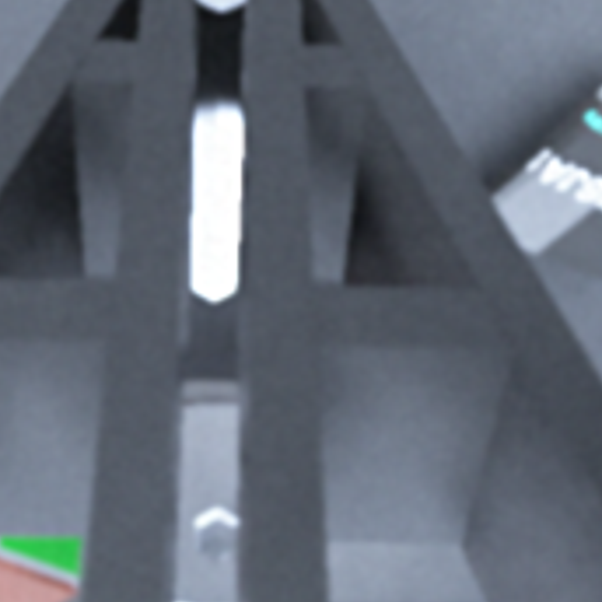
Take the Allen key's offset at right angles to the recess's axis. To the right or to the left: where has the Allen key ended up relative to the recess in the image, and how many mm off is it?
To the left, 0.9 mm
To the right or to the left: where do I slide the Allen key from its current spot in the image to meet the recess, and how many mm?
To the right, 0.9 mm
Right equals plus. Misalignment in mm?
-0.9 mm
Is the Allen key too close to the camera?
No.
